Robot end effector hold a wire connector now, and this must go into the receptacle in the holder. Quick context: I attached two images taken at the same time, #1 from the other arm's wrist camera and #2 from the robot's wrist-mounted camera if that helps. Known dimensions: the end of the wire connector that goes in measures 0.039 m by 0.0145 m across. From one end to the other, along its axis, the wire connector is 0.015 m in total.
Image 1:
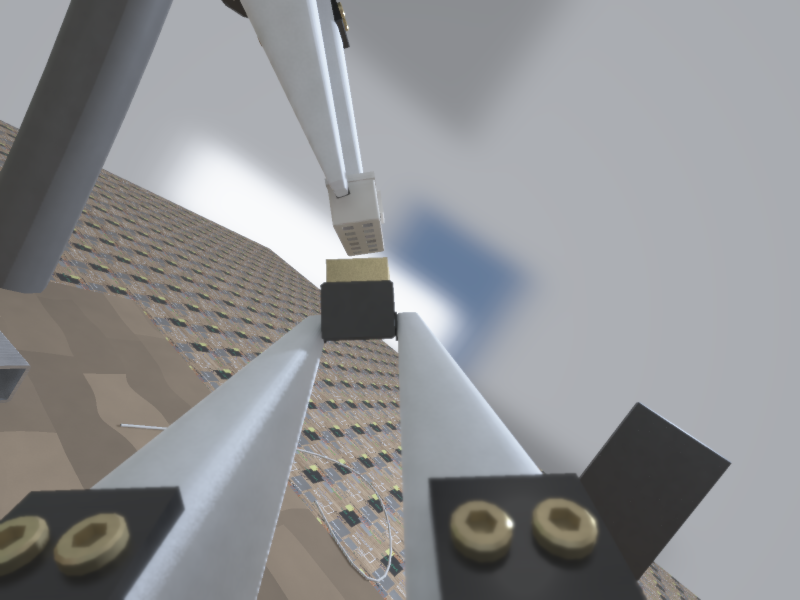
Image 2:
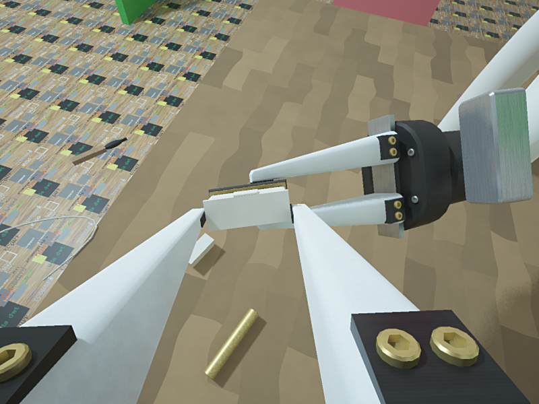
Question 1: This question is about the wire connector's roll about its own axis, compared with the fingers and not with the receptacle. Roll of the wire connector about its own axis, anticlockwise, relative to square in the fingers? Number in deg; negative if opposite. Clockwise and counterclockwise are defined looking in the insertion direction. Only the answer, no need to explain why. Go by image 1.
4.9
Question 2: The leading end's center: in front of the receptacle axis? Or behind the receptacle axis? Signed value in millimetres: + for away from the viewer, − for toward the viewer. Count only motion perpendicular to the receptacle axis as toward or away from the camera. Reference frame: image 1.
0
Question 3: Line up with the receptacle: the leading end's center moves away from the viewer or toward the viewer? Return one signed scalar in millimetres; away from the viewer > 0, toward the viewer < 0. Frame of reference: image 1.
0
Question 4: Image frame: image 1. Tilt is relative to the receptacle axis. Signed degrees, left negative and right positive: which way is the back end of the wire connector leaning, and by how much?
-6.6°
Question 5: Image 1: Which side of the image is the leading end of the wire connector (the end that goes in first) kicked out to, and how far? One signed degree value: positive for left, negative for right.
-6.6°
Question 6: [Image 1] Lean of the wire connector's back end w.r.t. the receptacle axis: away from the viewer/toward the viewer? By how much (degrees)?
3.8° away
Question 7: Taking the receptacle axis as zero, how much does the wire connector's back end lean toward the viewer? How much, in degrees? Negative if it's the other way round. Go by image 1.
-3.8
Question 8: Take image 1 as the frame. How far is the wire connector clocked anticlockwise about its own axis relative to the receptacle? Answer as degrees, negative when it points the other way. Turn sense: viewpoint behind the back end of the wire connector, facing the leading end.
0.0
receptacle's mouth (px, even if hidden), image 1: (362, 269)
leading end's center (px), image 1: (362, 240)
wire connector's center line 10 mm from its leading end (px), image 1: (357, 212)
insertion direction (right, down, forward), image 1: [0.03, 1.00, -0.06]
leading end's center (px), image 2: (249, 204)
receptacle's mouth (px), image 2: (249, 203)
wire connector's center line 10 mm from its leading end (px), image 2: (248, 208)
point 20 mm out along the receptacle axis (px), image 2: (248, 206)
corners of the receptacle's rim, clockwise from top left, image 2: (212, 194), (282, 185), (286, 211), (216, 221)
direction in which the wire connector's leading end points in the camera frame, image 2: [0.00, -0.23, 0.97]
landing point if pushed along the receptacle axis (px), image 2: (250, 203)
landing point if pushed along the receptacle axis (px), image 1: (362, 269)
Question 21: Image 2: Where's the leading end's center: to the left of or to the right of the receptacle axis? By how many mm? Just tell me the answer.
0 mm
